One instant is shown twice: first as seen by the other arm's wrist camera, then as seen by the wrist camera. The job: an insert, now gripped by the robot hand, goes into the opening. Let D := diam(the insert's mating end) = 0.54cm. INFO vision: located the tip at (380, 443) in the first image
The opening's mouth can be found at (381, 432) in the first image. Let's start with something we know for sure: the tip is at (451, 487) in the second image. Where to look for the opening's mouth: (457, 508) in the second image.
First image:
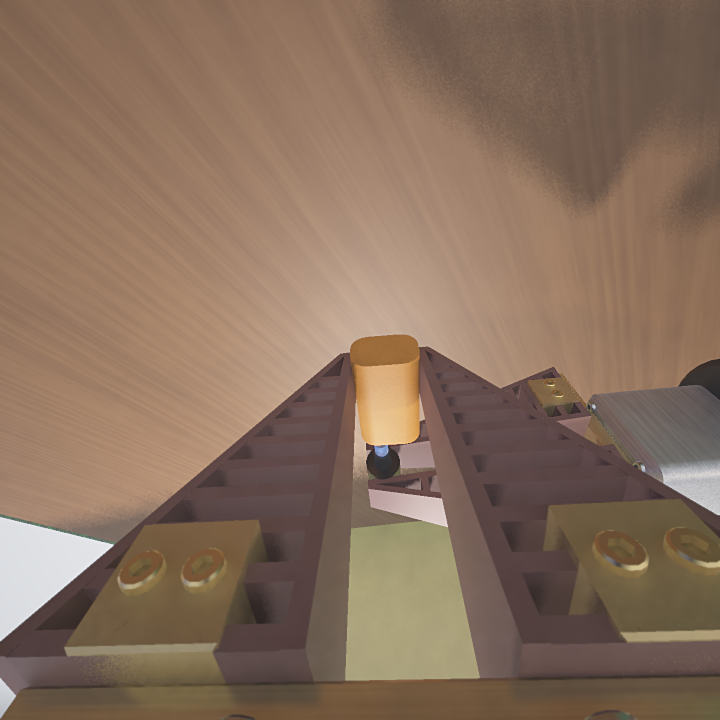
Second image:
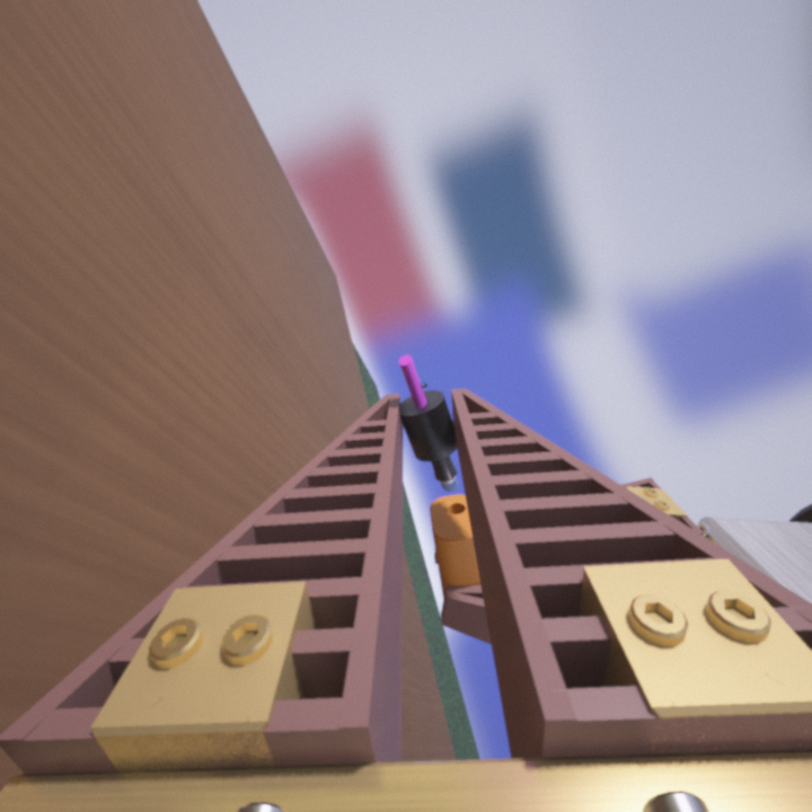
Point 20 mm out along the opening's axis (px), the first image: (384, 464)
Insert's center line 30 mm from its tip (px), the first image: (384, 475)
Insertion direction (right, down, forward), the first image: [-0.10, -0.78, -0.62]
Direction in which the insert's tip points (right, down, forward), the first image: [-0.10, -0.65, -0.75]
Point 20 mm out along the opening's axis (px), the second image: (450, 457)
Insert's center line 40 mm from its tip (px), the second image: (412, 379)
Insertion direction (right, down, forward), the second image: [0.15, 0.89, 0.42]
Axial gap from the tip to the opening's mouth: 8.0 mm
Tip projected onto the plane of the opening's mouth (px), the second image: (453, 507)
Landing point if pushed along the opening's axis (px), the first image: (379, 430)
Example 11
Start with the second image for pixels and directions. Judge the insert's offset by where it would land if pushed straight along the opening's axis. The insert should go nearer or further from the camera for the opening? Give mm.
Nearer, 0.8 mm.
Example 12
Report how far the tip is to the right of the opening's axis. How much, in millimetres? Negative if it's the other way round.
-1.1
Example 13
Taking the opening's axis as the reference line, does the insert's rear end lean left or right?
Left
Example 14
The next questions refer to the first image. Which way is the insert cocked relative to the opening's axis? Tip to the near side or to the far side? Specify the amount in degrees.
Near side, 10 deg
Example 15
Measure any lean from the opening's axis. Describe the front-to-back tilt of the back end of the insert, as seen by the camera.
Leaning away from the camera
